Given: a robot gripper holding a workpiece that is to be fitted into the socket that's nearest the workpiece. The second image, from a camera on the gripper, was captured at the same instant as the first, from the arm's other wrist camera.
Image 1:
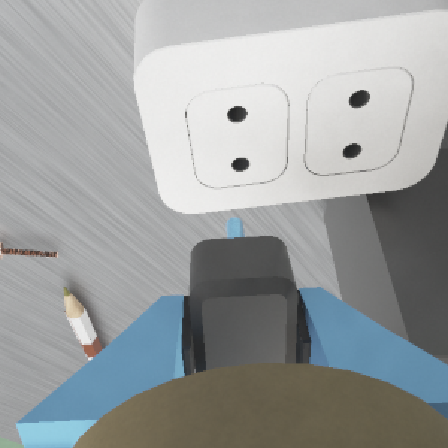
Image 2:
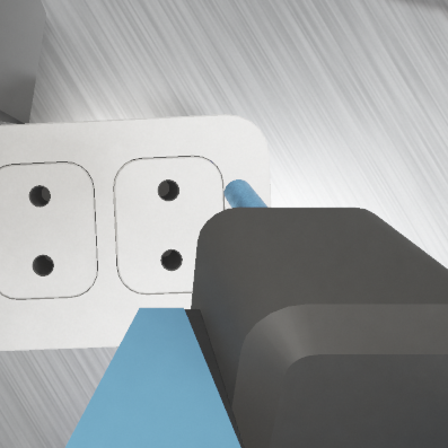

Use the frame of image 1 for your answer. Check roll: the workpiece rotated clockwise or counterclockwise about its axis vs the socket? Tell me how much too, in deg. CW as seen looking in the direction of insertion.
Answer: clockwise, 3 degrees
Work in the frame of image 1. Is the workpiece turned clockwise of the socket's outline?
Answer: Yes.
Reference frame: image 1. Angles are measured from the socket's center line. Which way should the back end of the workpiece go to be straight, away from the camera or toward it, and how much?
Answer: Away from the camera, 21 degrees.
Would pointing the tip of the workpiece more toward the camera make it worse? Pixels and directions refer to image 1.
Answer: No
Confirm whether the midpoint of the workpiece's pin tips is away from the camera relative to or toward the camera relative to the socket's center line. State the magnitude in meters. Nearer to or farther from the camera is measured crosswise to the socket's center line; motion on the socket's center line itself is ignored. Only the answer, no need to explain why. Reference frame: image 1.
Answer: away, 0.0021 m
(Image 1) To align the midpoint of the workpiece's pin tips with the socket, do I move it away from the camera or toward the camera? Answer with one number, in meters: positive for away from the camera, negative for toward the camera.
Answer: -0.0021
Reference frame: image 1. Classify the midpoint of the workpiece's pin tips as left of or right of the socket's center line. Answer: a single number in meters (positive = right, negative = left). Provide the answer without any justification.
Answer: -0.0049
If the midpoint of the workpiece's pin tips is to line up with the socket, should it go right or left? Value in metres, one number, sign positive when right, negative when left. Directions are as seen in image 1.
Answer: 0.0049
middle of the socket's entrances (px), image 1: (239, 140)
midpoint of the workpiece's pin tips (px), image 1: (235, 256)
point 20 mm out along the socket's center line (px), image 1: (245, 187)
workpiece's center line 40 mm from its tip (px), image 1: (245, 350)
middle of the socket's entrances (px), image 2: (170, 225)
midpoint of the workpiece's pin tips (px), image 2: (230, 241)
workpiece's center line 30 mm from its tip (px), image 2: (307, 383)
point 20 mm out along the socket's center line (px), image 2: (181, 236)
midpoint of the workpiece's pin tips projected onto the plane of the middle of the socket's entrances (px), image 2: (187, 216)
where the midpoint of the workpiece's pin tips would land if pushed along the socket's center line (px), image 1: (224, 148)
